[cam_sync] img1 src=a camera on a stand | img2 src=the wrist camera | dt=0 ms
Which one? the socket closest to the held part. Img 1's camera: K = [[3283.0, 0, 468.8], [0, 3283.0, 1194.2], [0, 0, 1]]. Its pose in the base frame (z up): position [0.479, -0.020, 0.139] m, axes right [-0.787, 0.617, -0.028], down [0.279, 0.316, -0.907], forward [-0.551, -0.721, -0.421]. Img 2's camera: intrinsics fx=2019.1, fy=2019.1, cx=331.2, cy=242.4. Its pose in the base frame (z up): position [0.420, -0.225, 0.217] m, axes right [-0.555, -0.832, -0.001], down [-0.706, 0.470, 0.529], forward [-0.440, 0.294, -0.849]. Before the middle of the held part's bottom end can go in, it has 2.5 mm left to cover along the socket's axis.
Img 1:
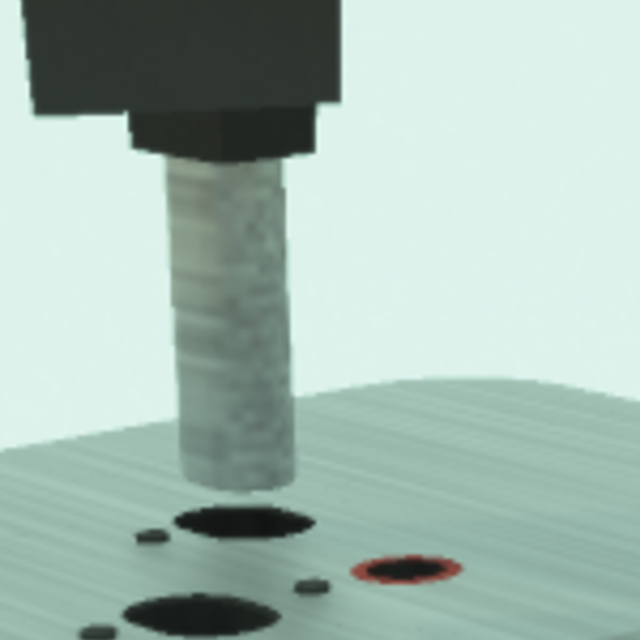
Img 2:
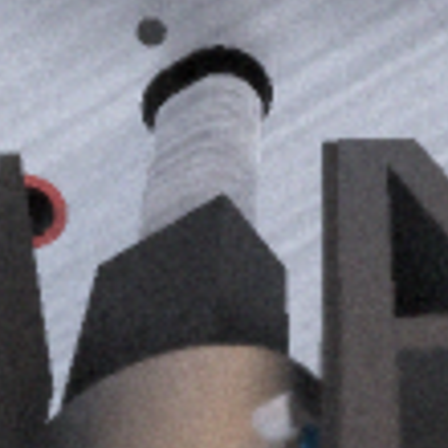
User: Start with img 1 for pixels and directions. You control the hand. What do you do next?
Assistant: It's lined up and straight, so slide it straight in.
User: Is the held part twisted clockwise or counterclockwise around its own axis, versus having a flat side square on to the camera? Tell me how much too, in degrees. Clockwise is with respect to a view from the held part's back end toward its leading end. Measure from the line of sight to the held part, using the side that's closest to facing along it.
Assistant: 34° counterclockwise
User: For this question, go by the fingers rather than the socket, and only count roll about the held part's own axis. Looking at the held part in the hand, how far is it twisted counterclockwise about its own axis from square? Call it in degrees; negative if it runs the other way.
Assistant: +31
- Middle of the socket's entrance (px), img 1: [243, 522]
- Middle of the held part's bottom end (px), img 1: [238, 478]
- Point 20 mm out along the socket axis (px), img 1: [223, 174]
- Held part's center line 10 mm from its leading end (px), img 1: [230, 307]
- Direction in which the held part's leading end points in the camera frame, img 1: [0.02, 0.91, 0.42]
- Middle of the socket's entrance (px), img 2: [206, 101]
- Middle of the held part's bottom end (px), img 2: [208, 116]
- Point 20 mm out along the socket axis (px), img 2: [189, 255]
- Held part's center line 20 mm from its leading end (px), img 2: [190, 278]
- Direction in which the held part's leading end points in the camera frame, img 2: [0.00, -0.54, 0.84]
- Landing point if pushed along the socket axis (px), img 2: [210, 99]
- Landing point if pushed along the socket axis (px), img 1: [241, 521]
